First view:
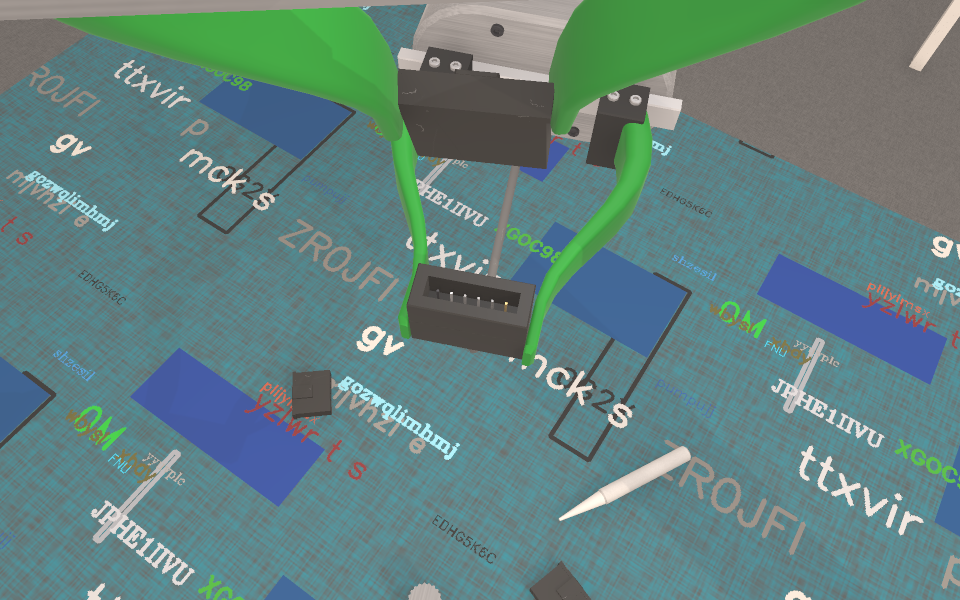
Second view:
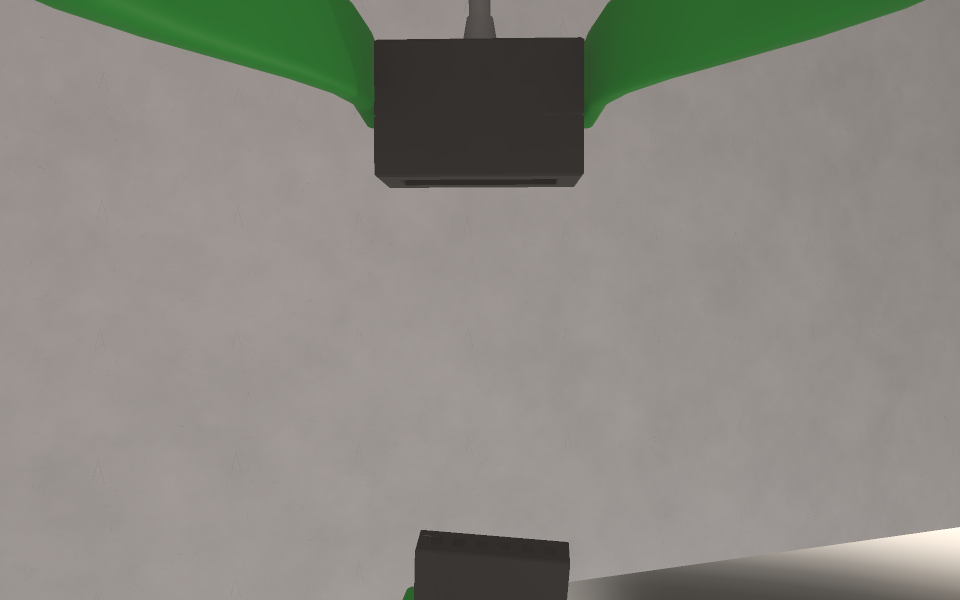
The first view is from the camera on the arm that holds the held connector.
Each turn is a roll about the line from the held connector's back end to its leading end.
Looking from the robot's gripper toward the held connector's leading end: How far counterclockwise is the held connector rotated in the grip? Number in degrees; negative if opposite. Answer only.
-11
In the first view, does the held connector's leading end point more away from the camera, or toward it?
away
